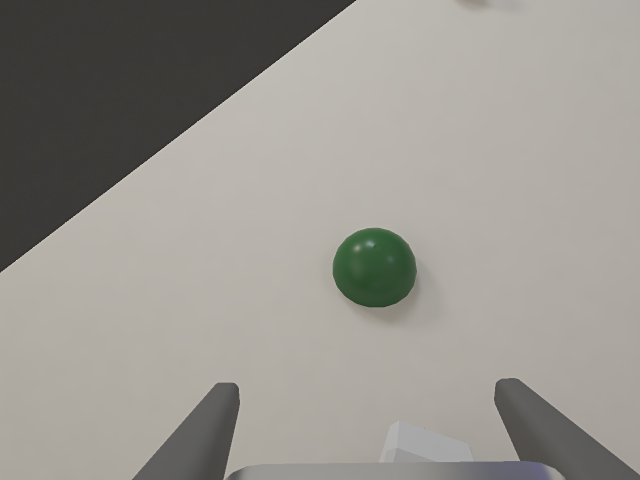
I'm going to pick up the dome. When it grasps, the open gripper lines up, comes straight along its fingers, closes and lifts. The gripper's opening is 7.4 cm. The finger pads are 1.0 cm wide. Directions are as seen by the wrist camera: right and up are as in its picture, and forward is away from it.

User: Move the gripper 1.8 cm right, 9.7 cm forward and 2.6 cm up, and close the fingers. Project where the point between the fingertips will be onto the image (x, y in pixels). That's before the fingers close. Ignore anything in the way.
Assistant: (384, 277)

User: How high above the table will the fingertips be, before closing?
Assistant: 2.7 cm

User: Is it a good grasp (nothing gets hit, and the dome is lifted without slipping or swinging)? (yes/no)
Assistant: no
